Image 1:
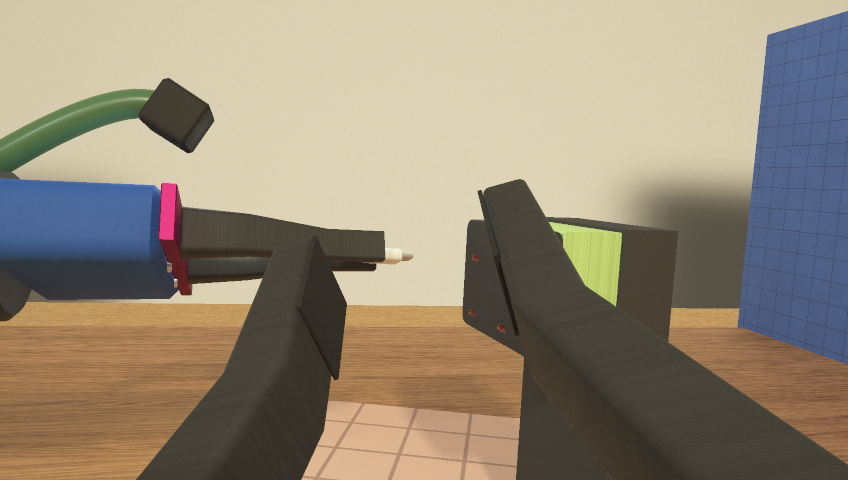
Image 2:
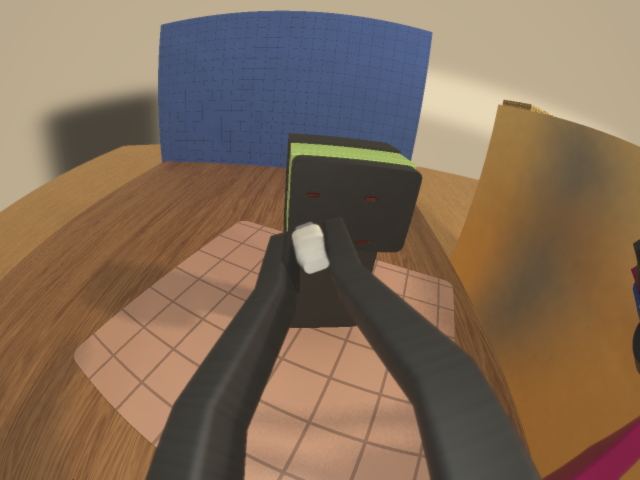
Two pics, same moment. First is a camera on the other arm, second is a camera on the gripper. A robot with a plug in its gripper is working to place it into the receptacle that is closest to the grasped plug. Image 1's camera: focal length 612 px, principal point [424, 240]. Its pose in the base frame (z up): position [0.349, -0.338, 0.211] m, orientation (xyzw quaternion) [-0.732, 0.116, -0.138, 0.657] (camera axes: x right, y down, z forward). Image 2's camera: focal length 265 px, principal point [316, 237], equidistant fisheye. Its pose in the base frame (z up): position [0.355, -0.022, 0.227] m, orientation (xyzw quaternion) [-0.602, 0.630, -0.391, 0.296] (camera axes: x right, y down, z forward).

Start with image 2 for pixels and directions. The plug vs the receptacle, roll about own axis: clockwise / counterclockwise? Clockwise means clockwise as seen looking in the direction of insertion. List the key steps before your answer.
Across its tip, its midline runs from [295, 229] to [312, 223]
Matched to the receptacle, that would run from [295, 226] to [313, 226]
So it's rolled about 22° counterclockwise
Answer: counterclockwise
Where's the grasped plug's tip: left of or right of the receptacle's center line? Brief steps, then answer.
Tip at [304, 226], receptacle at [313, 195]
Gap along the axis ≈ 34.9 mm
Pushed straight in, it lands at [300, 196]
Its miss has a component of 12.8 px left
Scale that way ≈ 1.77 px/mm
Offset = 12.8 / 1.77 = 7.2 mm
Answer: left
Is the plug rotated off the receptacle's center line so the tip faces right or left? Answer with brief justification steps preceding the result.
Tip at [304, 226]
30 mm back along its center line: [315, 263]
If it were straight, that would be at [309, 267]
The difference has a component of 7.3 px right
At about 2.83 px/mm, that's 7.3 / 2.83 = 2.6 mm
Its rear end leans asin(2.6 / 30) = 5° that way, so its tip points left
Answer: left
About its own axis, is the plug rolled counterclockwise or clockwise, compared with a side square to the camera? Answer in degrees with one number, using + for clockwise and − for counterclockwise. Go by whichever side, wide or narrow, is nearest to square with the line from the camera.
-2
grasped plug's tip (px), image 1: [410, 257]
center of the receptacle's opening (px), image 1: [475, 258]
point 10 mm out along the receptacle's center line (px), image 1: [458, 258]
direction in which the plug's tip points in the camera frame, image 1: [0.90, 0.07, 0.43]
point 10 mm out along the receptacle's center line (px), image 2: [315, 202]
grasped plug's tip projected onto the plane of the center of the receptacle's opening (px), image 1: [469, 257]
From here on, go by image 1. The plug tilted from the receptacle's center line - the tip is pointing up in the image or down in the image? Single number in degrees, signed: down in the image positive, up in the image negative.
+3
